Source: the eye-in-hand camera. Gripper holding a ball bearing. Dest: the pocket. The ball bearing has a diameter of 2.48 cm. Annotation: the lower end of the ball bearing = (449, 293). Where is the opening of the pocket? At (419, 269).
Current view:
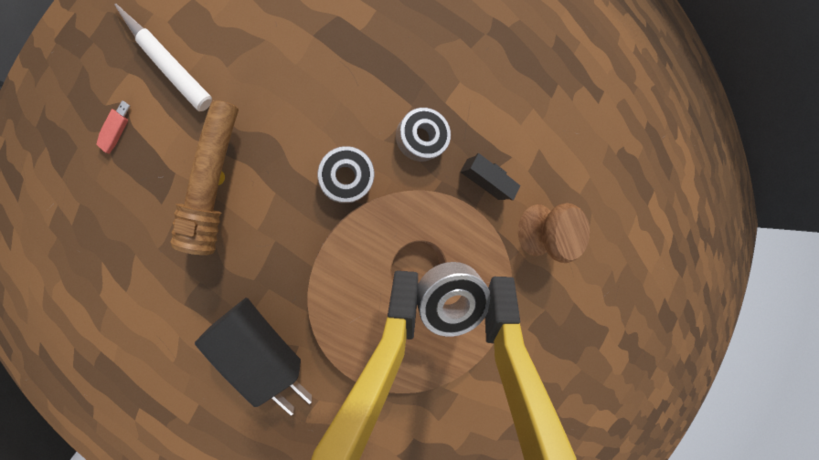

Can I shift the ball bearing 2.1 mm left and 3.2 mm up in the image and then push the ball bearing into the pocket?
Not yet. Swing the ball bearing's tail end 8° right and 13° up in the image, pivoting on its leading end. Then make that move, and slide it straight in.
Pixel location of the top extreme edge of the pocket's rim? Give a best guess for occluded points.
(419, 241)
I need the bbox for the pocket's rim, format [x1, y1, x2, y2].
[391, 241, 446, 297]
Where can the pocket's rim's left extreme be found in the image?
(391, 271)
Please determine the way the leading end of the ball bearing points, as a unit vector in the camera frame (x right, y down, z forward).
[-0.12, -0.29, 0.95]
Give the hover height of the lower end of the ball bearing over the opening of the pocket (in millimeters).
29.7 mm
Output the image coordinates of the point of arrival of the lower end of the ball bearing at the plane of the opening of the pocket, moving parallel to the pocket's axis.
(424, 276)
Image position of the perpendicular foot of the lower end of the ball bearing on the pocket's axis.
(444, 285)
